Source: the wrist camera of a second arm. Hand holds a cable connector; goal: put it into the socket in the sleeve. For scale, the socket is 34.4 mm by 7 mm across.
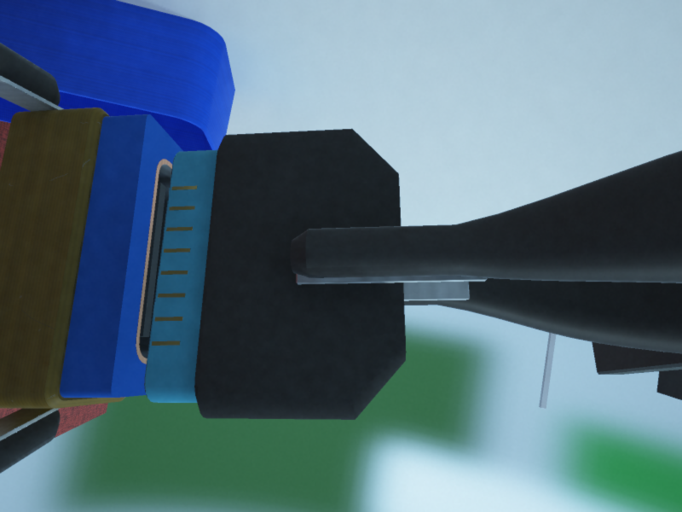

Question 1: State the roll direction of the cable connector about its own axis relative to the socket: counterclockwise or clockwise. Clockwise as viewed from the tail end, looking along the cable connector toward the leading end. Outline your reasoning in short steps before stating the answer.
Across its leading end, its midline runs from (154, 401) to (184, 156)
Matched to the socket, that would run from (157, 401) to (182, 154)
So it's rolled about 2° clockwise
So: clockwise

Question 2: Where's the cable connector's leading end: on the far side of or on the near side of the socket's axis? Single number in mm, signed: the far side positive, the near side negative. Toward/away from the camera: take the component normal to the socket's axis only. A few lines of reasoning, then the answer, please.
Leading end at (170, 268), socket at (159, 257)
Gap along the axis ≈ 10.1 mm
Pushed straight in, it lands at (99, 270)
Its miss has a component of 59.2 px to the near side
Scale that way ≈ 3.61 px/mm
Offset = 59.2 / 3.61 = 16.4 mm
So: -16.4

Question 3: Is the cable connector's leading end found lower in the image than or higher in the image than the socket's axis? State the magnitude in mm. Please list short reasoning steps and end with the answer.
Leading end at (170, 268), socket at (159, 257)
Gap along the axis ≈ 10.1 mm
Pushed straight in, it lands at (99, 270)
Its miss has a component of 11.6 px toward the bottom of the picture
Scale that way ≈ 6.43 px/mm
Offset = 11.6 / 6.43 = 1.8 mm
So: 1.8 mm lower

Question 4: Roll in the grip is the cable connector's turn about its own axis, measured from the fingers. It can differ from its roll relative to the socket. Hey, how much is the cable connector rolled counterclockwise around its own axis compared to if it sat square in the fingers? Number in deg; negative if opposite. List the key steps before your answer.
Across its leading end, its midline runs from (154, 401) to (184, 156)
Square in the fingers, that would run from (153, 401) to (185, 157)
So it's rolled about 1° counterclockwise
So: 1
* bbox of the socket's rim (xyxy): [136, 158, 178, 358]
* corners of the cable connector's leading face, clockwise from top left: (174, 144), (194, 167), (167, 401), (140, 402)
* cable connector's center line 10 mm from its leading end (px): (243, 267)
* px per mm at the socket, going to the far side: 2.9
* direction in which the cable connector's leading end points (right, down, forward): [-1.00, 0.02, 0.09]
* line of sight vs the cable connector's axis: 64°
